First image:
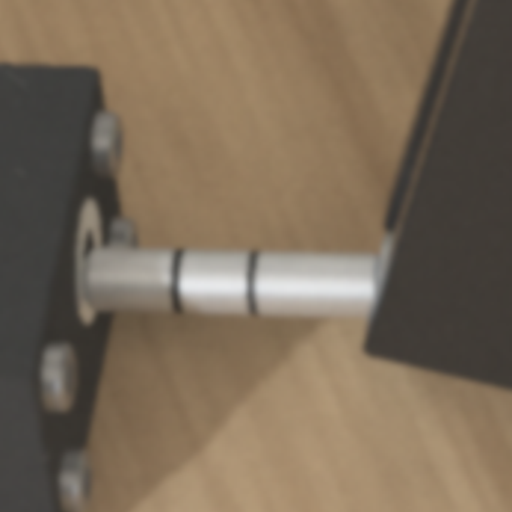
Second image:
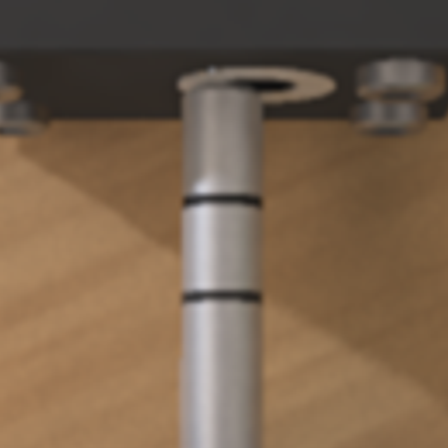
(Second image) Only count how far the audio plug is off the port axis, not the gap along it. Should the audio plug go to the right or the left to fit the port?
It should go to the right.

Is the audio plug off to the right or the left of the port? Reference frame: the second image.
It's off to the left.

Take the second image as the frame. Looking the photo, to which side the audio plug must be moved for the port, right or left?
Right
